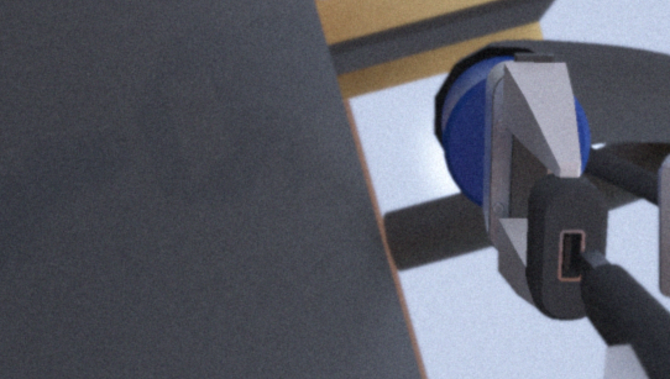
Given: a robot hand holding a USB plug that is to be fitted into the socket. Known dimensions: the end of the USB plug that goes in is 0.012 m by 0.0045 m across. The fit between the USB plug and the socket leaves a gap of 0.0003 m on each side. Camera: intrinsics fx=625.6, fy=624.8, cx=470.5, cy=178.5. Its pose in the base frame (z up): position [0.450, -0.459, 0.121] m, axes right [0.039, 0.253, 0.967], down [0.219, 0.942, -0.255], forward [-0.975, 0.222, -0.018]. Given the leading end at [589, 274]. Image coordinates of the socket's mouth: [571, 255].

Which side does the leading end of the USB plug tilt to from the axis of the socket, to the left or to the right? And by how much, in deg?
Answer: left, 5 deg
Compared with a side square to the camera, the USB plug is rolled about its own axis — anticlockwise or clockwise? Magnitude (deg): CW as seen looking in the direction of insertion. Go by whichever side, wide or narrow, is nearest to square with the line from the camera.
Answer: clockwise, 36 deg
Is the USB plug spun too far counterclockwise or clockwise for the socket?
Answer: Counterclockwise
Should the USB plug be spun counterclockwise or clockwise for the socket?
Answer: Clockwise
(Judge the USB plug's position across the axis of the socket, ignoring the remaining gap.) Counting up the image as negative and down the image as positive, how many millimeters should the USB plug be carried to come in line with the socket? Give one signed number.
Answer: +2.3 mm
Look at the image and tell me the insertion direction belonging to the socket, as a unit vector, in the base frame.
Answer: [-1.00, 0.00, -0.01]
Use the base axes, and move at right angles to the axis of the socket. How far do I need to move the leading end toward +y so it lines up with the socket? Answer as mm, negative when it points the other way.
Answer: 2.2
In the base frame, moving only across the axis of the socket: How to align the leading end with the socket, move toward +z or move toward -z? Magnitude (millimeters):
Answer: -z, 0.6 mm
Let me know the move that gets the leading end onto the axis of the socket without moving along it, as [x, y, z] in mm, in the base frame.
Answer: [0.0, 2.2, -0.6]
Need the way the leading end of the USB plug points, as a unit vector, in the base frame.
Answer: [-1.00, -0.02, -0.09]
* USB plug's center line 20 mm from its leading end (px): [620, 310]
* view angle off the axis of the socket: 23 deg
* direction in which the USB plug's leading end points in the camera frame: [-0.13, -0.21, 0.97]
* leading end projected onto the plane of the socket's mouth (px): [571, 247]
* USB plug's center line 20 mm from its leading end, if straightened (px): [612, 311]
